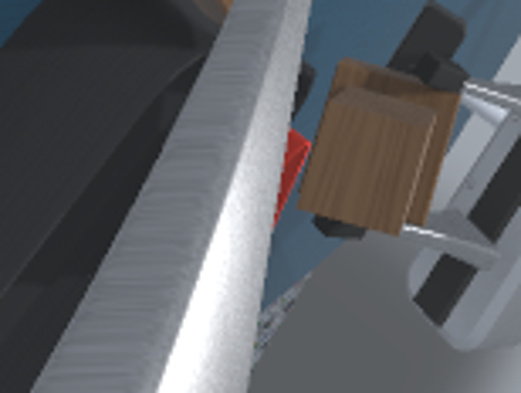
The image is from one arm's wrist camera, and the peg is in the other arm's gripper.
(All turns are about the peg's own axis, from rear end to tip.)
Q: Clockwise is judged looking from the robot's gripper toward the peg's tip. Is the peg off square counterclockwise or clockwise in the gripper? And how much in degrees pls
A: clockwise, 18.6°
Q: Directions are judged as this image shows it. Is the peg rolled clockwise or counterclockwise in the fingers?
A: counterclockwise
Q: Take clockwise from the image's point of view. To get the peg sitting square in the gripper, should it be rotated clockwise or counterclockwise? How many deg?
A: clockwise, 18.6°
